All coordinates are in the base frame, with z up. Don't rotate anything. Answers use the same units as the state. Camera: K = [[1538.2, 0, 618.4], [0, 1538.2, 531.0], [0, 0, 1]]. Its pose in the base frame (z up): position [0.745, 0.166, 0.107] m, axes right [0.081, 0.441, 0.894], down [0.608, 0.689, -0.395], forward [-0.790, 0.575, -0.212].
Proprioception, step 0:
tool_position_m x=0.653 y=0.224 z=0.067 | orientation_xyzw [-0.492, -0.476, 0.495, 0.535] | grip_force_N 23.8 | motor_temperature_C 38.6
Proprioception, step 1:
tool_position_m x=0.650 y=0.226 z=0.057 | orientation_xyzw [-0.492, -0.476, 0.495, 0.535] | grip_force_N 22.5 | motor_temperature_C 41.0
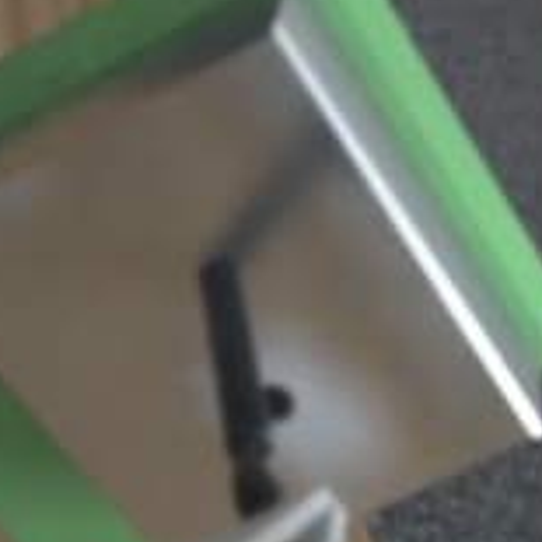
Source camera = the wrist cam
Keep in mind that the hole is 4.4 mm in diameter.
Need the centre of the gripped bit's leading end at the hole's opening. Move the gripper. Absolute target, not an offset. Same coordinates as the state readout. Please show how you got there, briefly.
Now at x=0.650 y=0.226 z=0.057
Move by x=-0.001 y=0.015 z=-0.004
x: 0.650 - 0.001 = 0.649
y: 0.226 + 0.015 = 0.241
z: 0.057 - 0.004 = 0.053
Answer: x=0.649 y=0.241 z=0.053
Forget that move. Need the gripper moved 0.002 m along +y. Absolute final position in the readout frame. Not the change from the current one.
x=0.650 y=0.228 z=0.057
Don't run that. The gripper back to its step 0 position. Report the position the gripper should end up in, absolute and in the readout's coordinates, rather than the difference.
x=0.653 y=0.224 z=0.067
